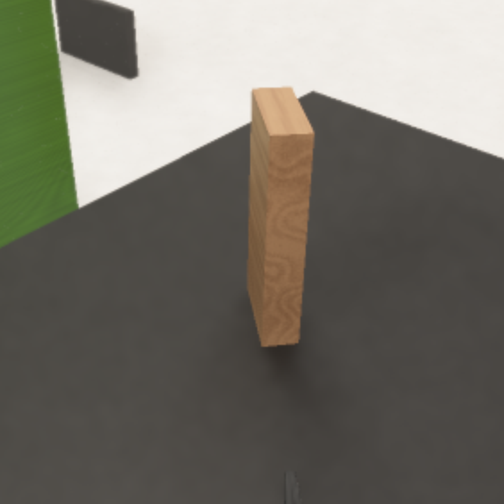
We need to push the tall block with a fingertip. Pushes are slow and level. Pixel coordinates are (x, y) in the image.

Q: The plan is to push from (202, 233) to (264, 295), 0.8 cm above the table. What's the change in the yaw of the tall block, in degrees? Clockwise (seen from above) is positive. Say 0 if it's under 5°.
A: 0
